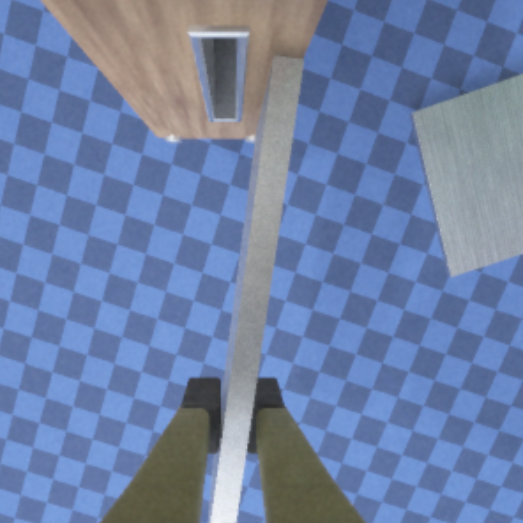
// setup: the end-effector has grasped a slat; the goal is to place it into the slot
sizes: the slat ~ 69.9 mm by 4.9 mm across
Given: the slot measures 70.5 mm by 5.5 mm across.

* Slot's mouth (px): (222, 91)
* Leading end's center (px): (274, 101)
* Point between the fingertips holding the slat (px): (232, 399)
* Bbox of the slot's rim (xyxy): [200, 39, 237, 120]
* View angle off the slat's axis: 79 degrees
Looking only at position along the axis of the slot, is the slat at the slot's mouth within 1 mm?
Yes
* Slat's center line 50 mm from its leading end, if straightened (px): (270, 328)
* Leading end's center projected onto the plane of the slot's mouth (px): (274, 98)
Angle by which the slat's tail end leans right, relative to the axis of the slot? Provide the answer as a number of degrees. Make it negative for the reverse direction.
-8
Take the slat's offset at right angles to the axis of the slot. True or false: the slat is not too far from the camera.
False
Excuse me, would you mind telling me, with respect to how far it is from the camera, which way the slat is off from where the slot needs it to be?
Too far from the camera
